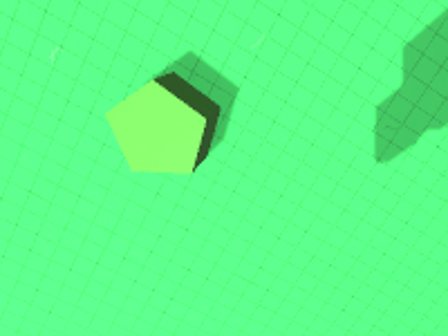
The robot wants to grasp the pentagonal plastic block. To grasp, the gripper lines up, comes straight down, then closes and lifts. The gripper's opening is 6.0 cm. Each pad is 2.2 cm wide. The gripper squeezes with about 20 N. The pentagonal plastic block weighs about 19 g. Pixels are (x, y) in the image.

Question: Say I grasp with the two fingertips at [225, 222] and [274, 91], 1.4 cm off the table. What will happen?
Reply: The fingers miss it, and close on air.
